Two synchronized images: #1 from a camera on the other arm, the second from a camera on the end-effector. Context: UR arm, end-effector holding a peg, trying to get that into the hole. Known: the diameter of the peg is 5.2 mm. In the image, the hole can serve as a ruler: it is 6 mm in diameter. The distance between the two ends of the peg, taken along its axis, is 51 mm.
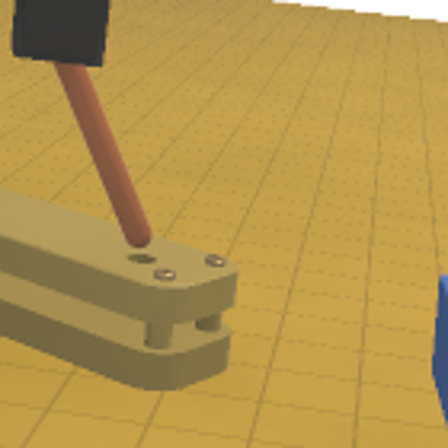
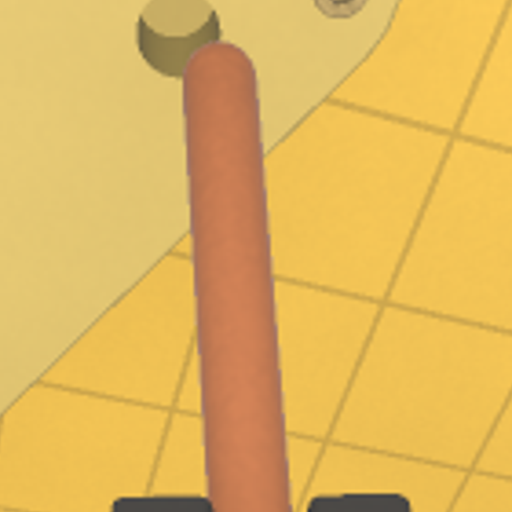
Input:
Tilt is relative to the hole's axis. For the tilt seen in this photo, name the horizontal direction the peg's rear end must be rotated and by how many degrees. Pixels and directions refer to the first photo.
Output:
Right, 26°

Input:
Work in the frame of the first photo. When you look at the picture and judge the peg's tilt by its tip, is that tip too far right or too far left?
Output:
The tip is too far right.

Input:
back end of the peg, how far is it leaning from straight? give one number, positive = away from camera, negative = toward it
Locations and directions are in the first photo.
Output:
-4°

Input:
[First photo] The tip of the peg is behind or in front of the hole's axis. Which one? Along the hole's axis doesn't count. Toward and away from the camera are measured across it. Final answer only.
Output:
in front
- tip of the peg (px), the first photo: (143, 246)
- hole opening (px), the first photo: (141, 258)
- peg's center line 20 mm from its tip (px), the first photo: (104, 151)
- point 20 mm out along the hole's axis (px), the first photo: (150, 157)
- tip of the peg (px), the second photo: (217, 53)
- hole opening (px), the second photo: (178, 34)
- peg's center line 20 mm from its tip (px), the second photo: (235, 305)
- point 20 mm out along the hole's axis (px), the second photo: (190, 164)
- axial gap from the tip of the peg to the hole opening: 3.2 mm
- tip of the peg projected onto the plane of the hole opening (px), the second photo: (214, 35)
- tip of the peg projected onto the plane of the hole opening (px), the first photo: (142, 262)
